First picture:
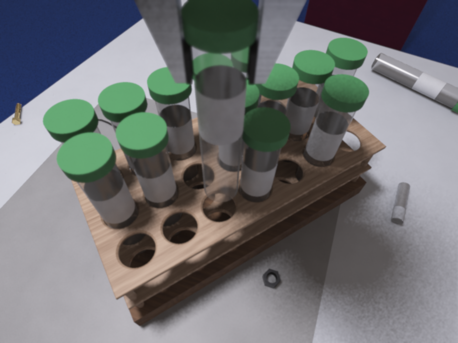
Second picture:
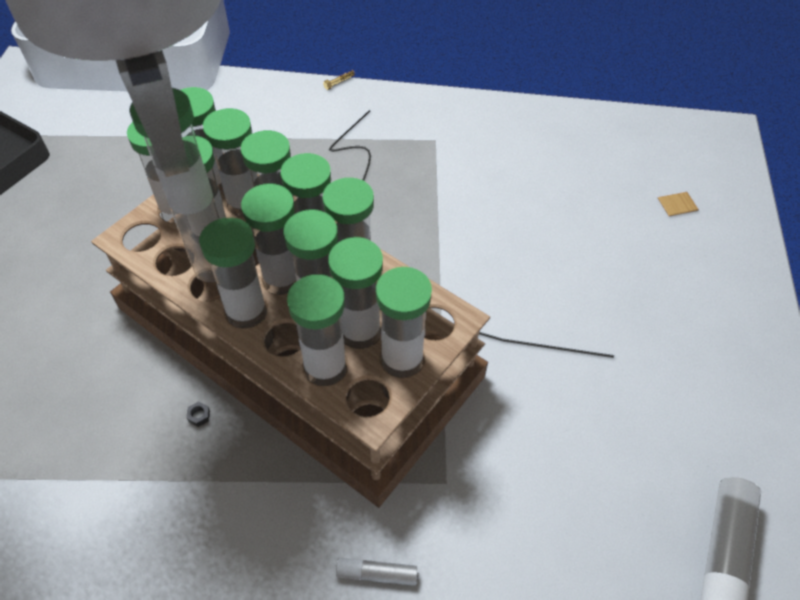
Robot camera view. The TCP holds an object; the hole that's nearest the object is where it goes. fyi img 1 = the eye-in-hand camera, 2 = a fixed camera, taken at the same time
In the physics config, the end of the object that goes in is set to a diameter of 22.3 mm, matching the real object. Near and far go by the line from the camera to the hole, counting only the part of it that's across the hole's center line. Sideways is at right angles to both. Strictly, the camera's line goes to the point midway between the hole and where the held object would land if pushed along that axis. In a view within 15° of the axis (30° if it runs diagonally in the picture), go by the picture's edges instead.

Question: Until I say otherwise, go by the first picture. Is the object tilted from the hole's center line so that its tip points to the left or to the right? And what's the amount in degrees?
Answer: 0°
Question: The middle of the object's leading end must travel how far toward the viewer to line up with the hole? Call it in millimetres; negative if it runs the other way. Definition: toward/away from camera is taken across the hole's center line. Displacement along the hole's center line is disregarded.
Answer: +5
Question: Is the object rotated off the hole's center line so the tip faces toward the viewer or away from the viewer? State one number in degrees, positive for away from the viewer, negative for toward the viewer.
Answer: +1
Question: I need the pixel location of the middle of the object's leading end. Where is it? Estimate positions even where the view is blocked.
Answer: (221, 188)
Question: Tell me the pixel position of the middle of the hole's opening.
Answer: (219, 205)
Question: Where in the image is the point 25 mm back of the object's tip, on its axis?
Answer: (221, 166)
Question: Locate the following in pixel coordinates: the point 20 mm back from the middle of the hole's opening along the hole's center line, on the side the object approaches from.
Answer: (219, 190)
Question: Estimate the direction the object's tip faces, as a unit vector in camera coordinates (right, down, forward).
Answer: [-0.02, 0.56, 0.83]
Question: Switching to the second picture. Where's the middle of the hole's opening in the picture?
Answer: (209, 284)
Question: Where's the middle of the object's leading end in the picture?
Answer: (213, 267)
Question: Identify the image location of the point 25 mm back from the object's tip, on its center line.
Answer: (204, 239)
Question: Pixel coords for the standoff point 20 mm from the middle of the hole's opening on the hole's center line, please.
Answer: (202, 263)
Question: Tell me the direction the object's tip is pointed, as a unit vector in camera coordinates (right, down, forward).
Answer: [0.00, 0.58, 0.82]
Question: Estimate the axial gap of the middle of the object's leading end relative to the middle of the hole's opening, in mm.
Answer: 15
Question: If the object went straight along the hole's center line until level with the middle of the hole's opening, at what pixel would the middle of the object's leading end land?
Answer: (218, 283)
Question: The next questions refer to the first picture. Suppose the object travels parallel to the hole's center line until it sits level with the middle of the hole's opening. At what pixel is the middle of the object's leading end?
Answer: (221, 199)
